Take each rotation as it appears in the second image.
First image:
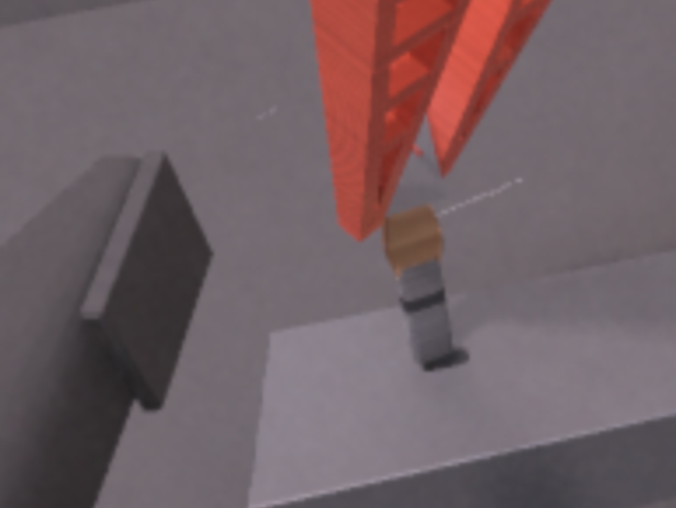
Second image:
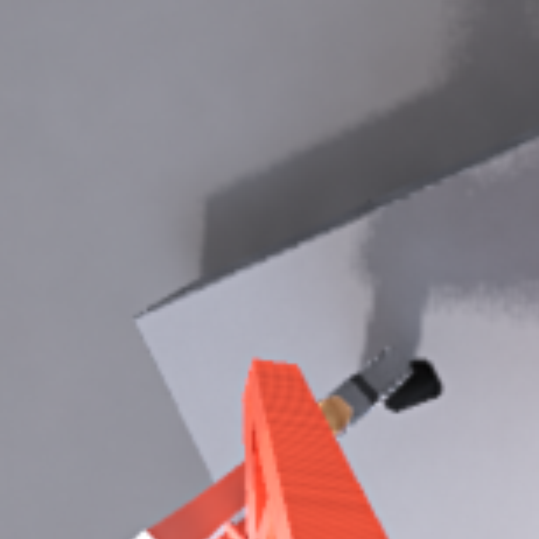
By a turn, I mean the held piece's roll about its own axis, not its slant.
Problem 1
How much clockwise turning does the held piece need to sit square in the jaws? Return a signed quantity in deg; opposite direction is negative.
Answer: -25.8
